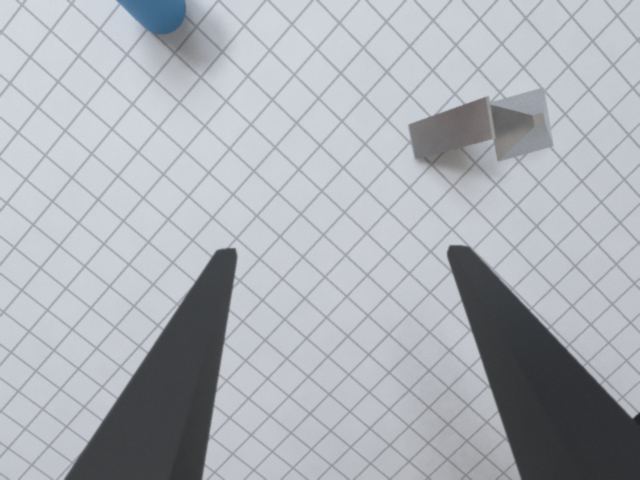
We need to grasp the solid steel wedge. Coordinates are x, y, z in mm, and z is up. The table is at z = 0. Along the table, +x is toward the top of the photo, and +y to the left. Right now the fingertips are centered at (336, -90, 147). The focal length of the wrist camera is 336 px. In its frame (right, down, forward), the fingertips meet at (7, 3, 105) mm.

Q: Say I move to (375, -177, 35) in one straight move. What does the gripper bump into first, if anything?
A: Nothing
